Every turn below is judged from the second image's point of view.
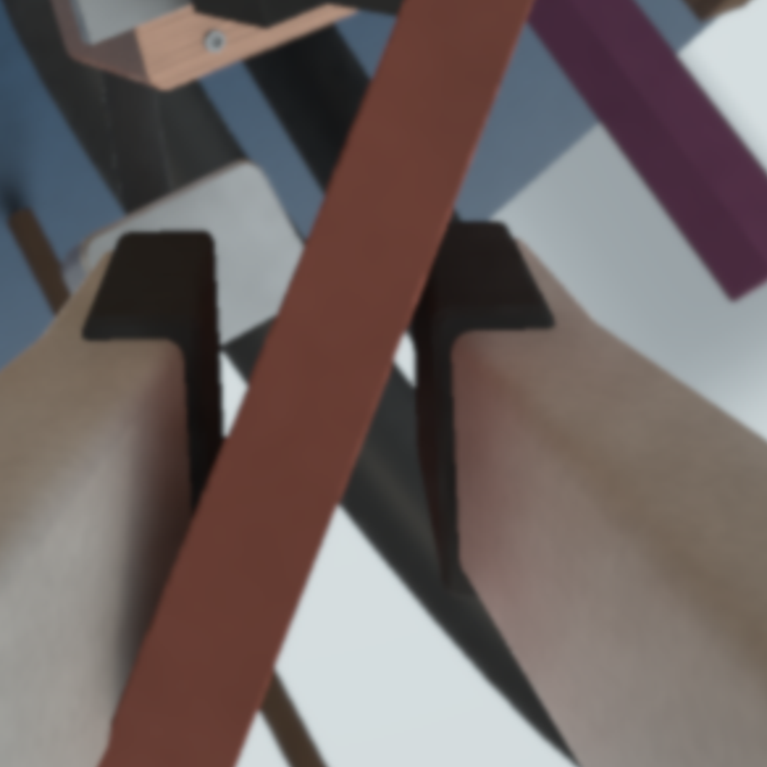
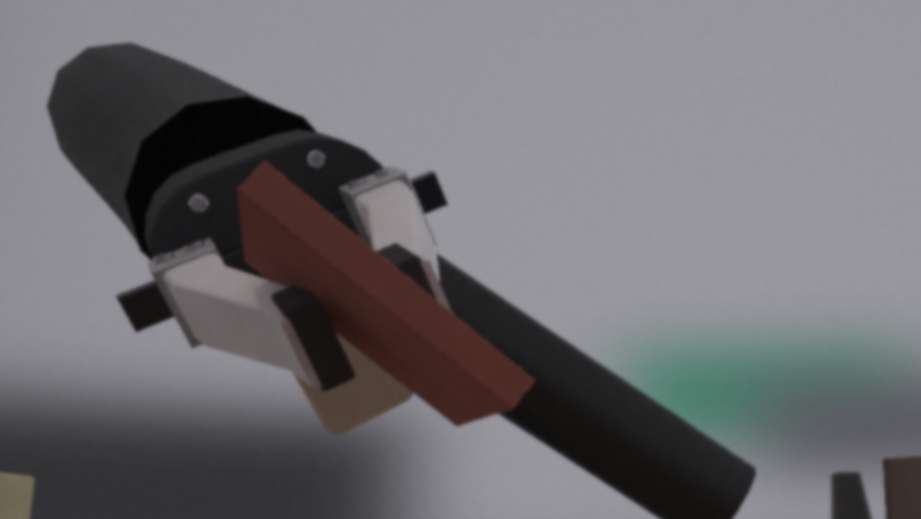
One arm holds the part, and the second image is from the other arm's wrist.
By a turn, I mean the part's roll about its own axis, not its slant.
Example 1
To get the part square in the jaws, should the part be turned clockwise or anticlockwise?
Clockwise
